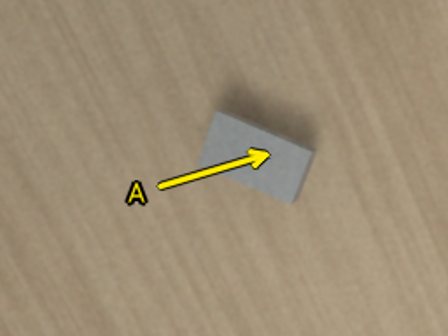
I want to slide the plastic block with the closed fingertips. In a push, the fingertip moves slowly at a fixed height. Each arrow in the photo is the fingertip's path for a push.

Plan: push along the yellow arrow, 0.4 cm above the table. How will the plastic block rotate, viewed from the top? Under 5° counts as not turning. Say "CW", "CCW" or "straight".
CW
